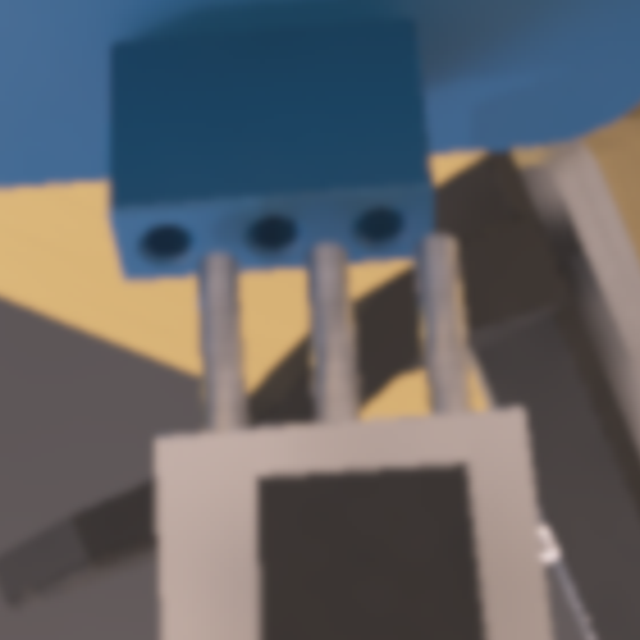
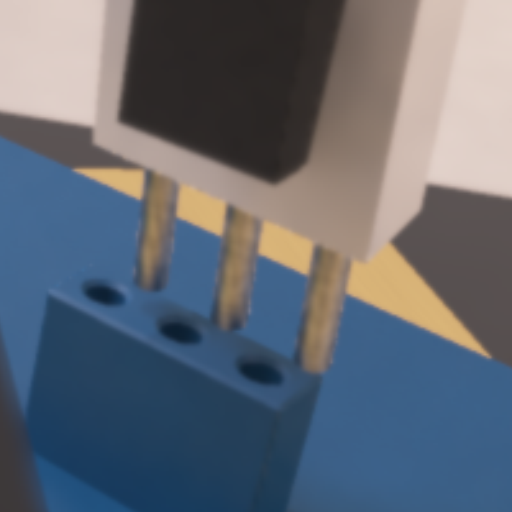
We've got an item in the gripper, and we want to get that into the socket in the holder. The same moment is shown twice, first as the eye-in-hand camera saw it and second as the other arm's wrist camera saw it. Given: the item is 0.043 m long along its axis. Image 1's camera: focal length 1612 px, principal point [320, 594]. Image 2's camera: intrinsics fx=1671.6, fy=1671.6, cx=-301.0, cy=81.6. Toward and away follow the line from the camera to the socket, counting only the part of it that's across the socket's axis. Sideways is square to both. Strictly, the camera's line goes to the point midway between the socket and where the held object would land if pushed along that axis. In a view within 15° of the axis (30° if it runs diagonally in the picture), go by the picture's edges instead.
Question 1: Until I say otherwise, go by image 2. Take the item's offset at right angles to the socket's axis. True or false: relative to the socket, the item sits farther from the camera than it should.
False
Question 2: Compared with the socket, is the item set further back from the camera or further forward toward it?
Further forward
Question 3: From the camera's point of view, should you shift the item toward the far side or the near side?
The far side
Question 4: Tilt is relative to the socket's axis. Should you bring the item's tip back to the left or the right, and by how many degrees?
The left, 4°
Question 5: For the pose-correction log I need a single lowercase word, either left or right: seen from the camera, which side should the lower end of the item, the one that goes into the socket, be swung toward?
left
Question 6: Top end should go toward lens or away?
away
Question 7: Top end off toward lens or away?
toward
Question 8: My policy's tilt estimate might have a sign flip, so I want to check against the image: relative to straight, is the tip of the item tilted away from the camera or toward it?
The tip is tilted away from the camera.
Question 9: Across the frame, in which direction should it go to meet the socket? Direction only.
left
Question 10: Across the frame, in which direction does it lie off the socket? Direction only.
right
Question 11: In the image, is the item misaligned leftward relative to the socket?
No
